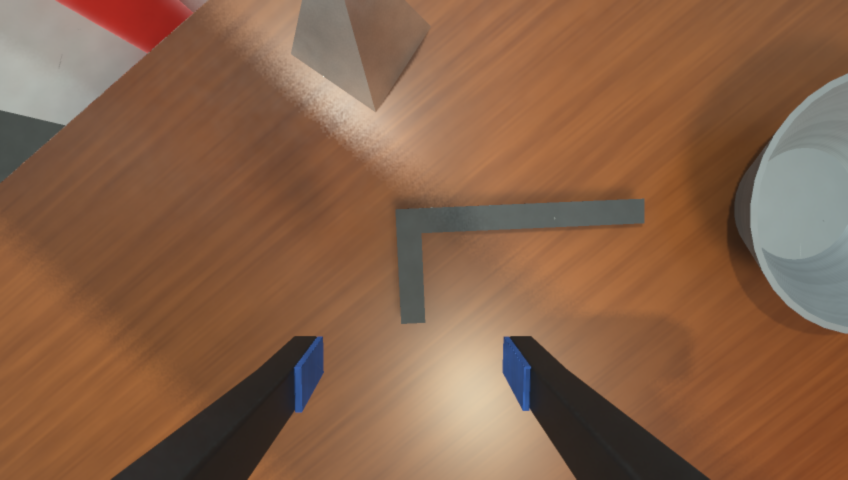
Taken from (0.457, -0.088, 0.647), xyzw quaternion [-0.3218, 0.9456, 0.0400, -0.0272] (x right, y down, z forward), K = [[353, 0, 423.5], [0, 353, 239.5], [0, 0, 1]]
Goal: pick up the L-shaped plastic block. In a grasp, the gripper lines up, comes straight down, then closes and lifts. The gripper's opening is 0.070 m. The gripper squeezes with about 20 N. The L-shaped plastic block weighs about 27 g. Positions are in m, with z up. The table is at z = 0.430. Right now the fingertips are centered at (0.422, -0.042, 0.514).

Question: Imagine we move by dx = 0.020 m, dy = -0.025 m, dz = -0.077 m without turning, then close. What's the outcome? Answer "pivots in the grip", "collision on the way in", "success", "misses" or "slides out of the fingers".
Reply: success
